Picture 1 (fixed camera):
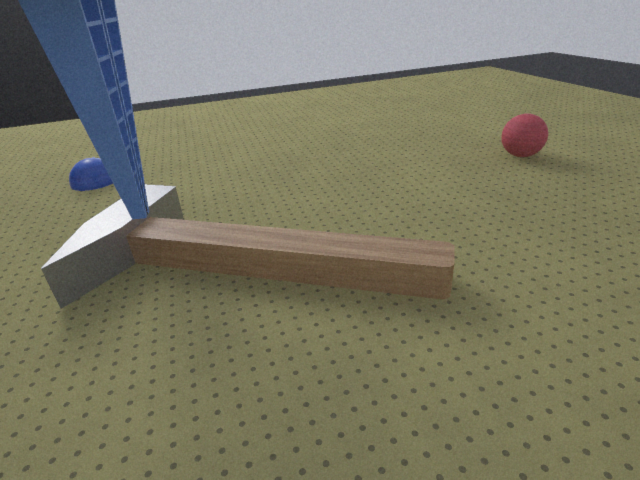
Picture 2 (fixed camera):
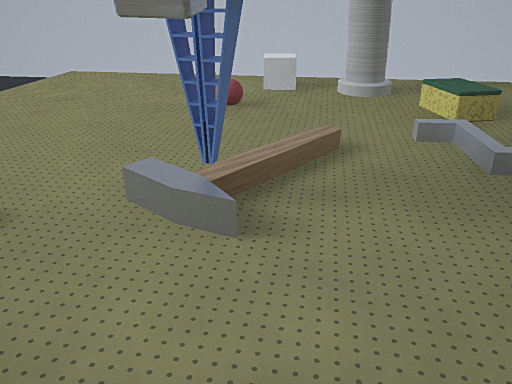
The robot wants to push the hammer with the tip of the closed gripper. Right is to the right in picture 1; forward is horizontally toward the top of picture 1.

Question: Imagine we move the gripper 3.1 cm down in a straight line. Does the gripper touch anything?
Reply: Yes
